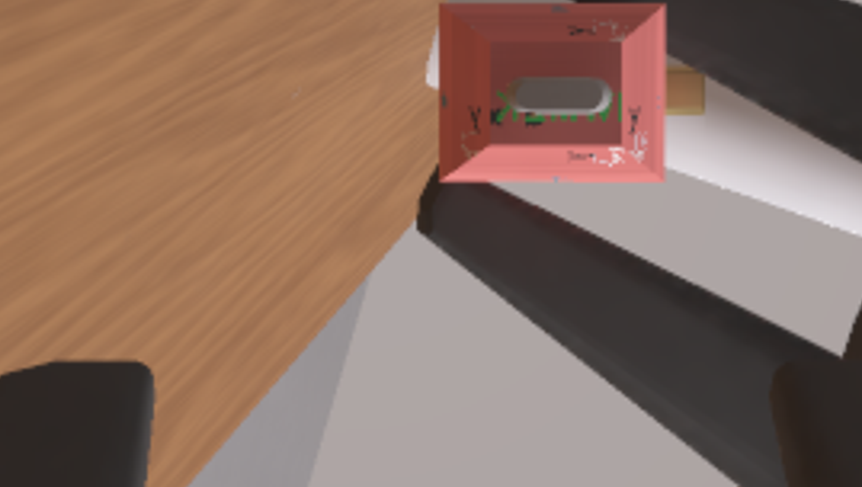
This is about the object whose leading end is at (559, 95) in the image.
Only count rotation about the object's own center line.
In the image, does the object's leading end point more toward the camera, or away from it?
Toward

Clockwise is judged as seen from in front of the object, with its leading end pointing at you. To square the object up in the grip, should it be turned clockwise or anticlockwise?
Clockwise

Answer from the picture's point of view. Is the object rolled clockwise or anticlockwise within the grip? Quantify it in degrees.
28° anticlockwise

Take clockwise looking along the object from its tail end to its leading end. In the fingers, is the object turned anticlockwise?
No
